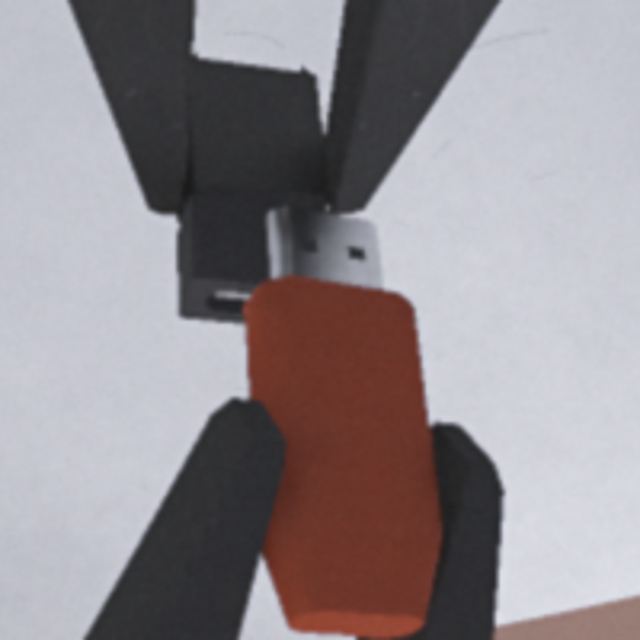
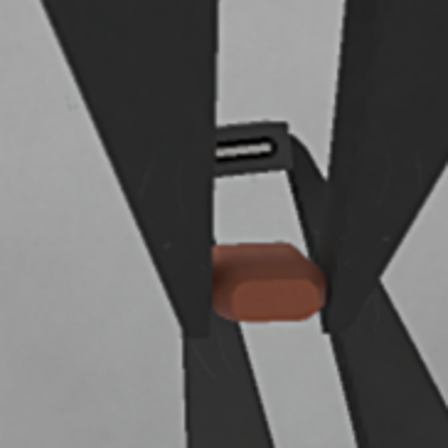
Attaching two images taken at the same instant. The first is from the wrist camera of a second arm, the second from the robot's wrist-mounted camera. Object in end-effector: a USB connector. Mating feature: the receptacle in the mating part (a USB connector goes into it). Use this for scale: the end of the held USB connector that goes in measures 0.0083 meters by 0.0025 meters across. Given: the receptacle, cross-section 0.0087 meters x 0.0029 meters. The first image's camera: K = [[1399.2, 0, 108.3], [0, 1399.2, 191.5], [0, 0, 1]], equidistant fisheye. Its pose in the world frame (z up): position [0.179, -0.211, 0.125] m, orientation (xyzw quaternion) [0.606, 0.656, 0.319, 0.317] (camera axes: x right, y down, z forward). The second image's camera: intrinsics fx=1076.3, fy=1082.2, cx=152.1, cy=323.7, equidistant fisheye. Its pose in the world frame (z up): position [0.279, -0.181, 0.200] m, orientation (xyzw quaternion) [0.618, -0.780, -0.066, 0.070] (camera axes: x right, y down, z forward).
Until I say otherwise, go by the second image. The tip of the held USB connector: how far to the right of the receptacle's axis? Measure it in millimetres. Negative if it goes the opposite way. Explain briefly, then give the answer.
Tip at (246,258), receptacle at (243,150)
Gap along the axis ≈ 0.9 mm
Pushed straight in, it lands at (245,257)
Its miss has a component of 3.5 px right
Scale that way ≈ 7.97 px/mm
Offset = 3.5 / 7.97 = 0.4 mm
Answer: +0.4

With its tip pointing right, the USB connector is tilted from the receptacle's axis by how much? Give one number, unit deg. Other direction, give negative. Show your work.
Tip at (246,258)
30 mm back along its center line: (275,301)
If it were straight, that would be at (275,299)
The difference has a component of 0.5 px right
At about 10.17 px/mm, that's 0.5 / 10.17 = 0.0 mm
Its tail end leans asin(0.0 / 30) = 0° that way
Answer: 0

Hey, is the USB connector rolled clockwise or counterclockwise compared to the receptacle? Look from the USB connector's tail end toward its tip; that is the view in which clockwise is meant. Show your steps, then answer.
Across its tip, its midline runs from (213,259) to (279,257)
Matched to the receptacle, that would run from (214,262) to (279,254)
So it's rolled about 4° clockwise
Answer: clockwise

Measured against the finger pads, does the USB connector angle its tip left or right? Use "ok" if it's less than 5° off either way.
ok

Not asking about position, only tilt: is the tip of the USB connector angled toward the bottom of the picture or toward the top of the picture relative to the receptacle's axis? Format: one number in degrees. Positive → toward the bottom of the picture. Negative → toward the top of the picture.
0

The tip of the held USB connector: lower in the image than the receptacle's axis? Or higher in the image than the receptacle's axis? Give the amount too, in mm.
lower, 13.4 mm

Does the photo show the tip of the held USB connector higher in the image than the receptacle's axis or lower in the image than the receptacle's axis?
lower
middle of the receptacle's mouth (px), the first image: (258,305)
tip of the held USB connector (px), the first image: (322,220)
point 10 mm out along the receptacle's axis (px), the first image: (264,418)
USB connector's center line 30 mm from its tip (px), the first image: (355,623)
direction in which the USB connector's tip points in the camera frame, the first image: [0.01, -0.80, 0.60]
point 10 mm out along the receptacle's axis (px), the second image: (251,153)
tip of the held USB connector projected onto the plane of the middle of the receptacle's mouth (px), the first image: (321,211)

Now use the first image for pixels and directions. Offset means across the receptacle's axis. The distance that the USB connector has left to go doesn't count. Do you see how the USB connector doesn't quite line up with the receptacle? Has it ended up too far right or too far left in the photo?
It's ended up too far right.

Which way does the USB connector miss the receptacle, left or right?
right

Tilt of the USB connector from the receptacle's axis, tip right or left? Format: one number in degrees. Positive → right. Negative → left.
0

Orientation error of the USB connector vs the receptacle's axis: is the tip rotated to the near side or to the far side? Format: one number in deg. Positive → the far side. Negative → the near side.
0
